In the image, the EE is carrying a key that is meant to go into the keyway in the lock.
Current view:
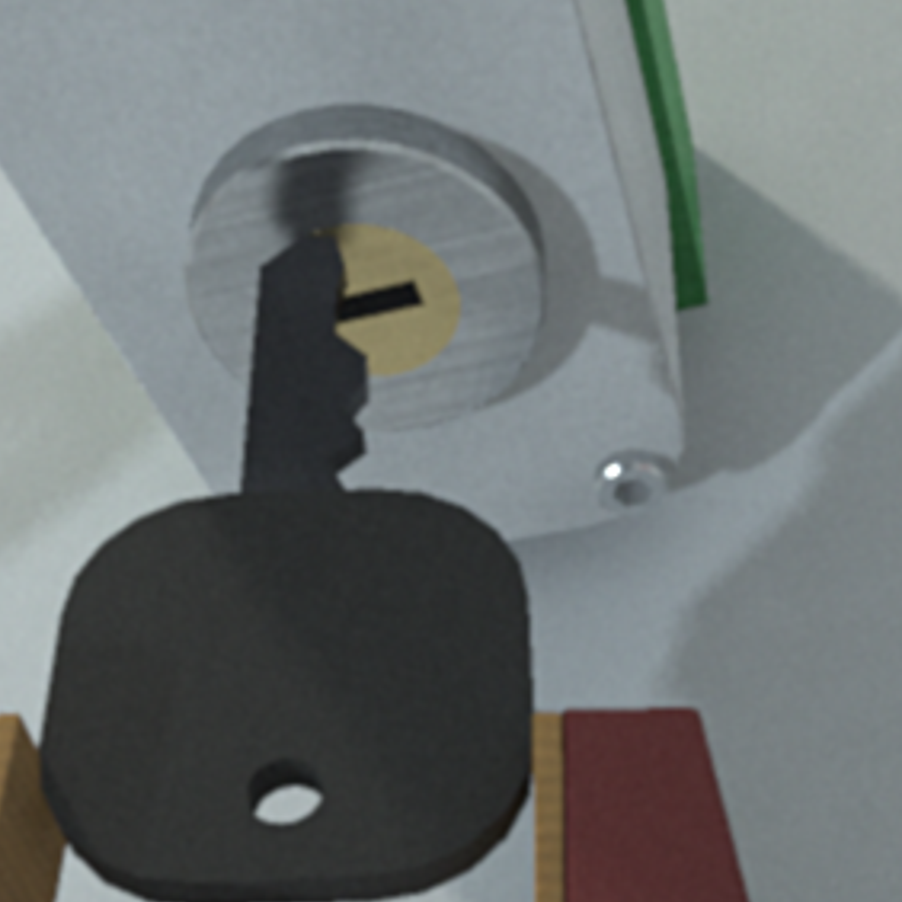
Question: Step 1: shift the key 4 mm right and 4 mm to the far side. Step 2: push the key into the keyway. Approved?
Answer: No. Swing the key's rear end 2 degrees left, pivoting on its leading end. Roll it 15 degrees counterclockwise, as seen from its rear end. Then make that move, and guide it straight in.
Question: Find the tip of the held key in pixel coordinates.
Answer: (319, 247)
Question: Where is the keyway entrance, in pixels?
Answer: (366, 304)
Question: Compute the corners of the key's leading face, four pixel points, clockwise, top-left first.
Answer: (301, 236), (334, 235), (337, 258), (304, 259)
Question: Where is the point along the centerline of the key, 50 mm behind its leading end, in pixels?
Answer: (284, 875)
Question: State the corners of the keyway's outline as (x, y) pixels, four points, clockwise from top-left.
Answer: (307, 303), (414, 279), (424, 304), (319, 328)
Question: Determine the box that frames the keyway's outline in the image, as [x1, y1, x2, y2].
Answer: [307, 279, 424, 328]
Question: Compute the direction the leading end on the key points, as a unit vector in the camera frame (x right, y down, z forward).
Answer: [-0.04, -0.84, 0.54]
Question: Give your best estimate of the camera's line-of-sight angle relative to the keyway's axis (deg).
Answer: 40 degrees
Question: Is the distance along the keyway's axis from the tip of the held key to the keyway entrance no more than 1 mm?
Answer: yes
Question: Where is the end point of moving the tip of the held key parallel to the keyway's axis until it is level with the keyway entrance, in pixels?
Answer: (319, 245)
